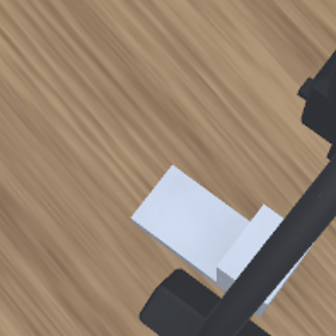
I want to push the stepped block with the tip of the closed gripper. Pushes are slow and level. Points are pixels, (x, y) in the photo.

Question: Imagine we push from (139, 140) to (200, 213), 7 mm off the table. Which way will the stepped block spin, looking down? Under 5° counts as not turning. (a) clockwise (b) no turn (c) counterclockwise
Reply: b
